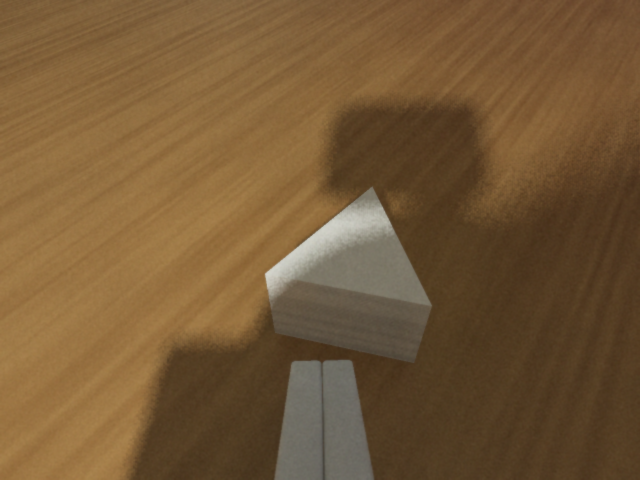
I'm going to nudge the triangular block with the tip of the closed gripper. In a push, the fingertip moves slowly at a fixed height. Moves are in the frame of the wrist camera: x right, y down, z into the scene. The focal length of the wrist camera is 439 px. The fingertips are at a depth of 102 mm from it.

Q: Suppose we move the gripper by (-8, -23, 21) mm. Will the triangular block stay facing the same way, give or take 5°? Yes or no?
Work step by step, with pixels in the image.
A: The push goes from (322, 408) to (294, 297).
In the image, it goes mostly up.
The center of mass is at (353, 282).
The push's line passes left of the center of mass.
Pushing up, left of the center of mass, turns it clockwise.
Answer: No

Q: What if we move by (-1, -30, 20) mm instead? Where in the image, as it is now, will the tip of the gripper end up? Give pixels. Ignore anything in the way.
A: (318, 273)

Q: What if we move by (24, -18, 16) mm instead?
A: (412, 316)

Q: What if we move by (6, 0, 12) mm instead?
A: (344, 389)

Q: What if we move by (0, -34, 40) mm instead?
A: (321, 255)
